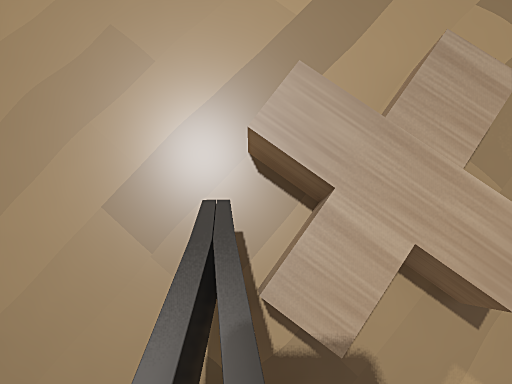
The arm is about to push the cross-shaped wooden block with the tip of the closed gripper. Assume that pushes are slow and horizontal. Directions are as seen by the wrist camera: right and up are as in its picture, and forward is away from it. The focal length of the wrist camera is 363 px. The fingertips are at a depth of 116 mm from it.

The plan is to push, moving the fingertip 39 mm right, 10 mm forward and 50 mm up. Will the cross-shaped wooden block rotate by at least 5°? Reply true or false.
true

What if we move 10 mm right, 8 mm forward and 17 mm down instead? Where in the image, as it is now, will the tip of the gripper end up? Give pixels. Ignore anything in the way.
(251, 276)

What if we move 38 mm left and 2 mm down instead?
(101, 233)
